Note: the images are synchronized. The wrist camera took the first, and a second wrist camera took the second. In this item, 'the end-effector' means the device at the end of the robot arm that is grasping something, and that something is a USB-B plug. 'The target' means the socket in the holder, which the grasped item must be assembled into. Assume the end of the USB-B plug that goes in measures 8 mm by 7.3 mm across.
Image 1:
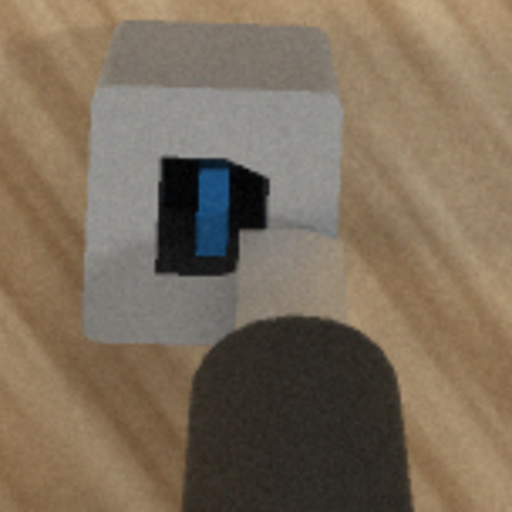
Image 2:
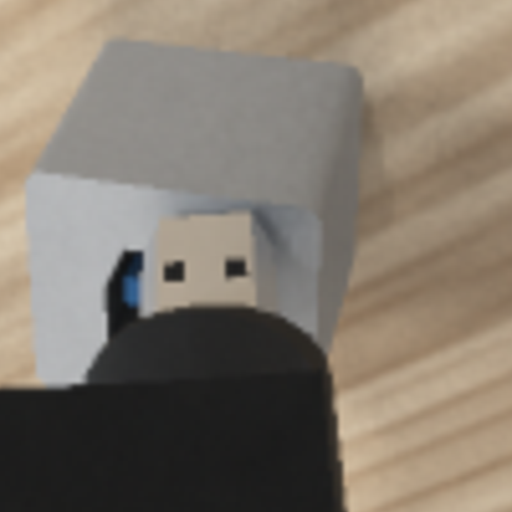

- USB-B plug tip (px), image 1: (292, 275)
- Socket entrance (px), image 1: (212, 217)
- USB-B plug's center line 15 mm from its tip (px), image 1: (295, 435)
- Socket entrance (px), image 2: (170, 304)
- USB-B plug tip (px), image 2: (209, 259)
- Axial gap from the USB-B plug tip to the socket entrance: 2.3 mm
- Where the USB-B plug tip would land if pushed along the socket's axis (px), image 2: (217, 238)
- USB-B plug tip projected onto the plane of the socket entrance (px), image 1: (291, 261)
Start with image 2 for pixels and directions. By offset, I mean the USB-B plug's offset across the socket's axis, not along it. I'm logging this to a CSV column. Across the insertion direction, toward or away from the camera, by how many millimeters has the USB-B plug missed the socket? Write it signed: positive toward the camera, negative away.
6.5
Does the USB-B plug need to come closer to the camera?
No.
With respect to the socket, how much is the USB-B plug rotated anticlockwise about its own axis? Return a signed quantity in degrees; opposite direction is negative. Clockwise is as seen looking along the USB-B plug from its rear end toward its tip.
5
